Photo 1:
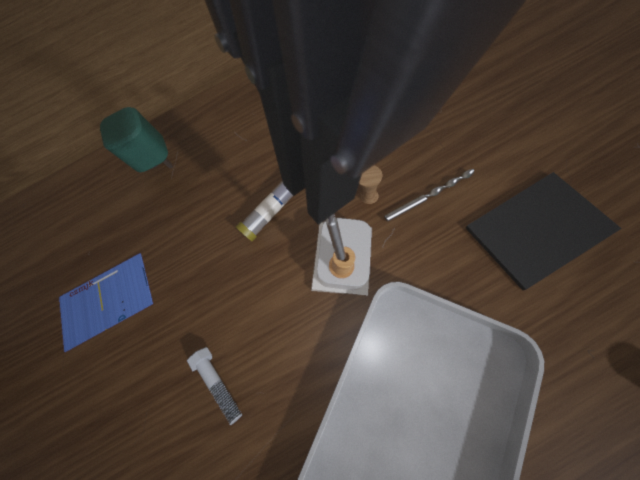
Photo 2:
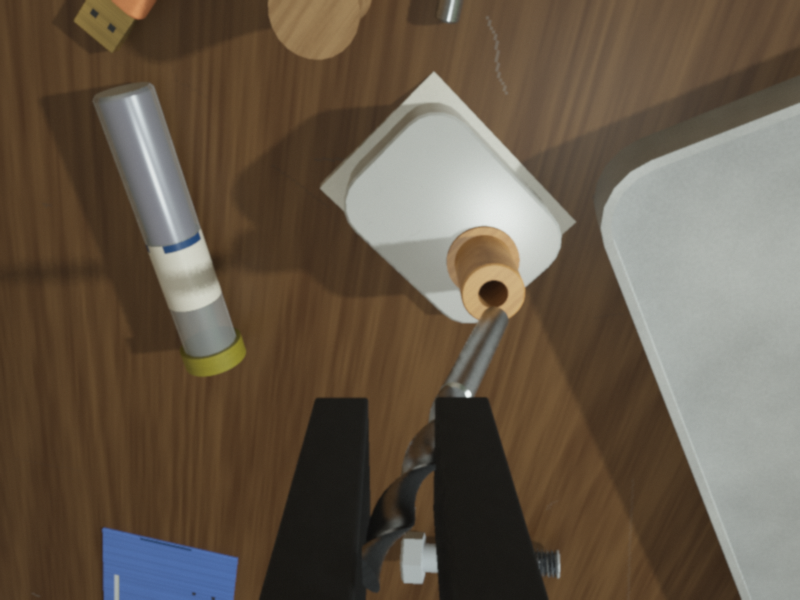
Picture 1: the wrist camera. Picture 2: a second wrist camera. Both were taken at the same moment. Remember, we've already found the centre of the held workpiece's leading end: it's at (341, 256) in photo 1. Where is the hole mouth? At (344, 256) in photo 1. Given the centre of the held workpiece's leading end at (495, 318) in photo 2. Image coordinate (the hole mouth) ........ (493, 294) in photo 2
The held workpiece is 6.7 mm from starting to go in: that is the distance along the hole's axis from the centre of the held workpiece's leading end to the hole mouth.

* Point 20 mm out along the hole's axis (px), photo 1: (347, 247)
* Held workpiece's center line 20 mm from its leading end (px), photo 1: (336, 239)
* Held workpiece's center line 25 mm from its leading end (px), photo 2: (470, 367)
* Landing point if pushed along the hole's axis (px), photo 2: (491, 306)
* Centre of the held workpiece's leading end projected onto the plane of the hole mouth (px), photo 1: (340, 259)

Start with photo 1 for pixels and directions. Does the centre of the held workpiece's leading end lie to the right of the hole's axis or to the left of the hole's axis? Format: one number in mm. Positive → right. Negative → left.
-2

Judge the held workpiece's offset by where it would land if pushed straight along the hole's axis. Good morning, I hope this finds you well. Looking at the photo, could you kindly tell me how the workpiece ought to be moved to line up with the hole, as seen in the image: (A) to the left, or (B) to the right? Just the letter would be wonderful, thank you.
B

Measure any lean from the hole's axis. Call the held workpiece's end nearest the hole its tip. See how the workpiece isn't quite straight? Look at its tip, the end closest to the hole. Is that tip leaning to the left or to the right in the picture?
Right

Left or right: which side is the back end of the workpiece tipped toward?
Left

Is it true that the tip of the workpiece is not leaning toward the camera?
No

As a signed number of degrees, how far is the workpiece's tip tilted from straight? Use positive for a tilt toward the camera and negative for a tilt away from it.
+10.5°

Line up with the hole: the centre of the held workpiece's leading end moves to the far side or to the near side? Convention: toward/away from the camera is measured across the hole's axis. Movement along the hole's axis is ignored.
Far side

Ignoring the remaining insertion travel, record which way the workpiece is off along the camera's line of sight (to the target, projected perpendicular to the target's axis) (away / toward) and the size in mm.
Toward, 3 mm

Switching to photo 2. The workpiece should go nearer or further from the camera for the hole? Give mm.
Nearer, 3 mm.

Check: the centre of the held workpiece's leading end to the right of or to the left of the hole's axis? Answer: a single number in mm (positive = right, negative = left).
-1

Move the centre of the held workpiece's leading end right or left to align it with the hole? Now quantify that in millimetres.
1 mm right
